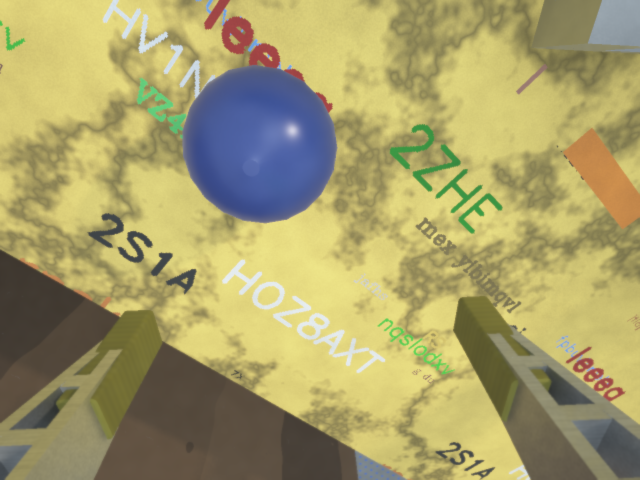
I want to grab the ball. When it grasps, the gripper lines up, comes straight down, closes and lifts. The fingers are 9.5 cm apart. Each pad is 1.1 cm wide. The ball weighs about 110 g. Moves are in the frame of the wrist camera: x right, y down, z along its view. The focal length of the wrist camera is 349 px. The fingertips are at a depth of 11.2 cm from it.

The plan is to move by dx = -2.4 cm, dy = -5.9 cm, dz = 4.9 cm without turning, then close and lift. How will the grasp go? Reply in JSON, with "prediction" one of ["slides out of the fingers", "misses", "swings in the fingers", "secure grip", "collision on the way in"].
{"prediction": "secure grip"}

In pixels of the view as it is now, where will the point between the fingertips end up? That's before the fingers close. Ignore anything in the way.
[258, 168]

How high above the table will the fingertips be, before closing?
4.4 cm

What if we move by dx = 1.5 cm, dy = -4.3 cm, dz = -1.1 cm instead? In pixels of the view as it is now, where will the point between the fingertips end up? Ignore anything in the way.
[359, 179]

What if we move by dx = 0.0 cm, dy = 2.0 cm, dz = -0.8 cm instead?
[306, 393]
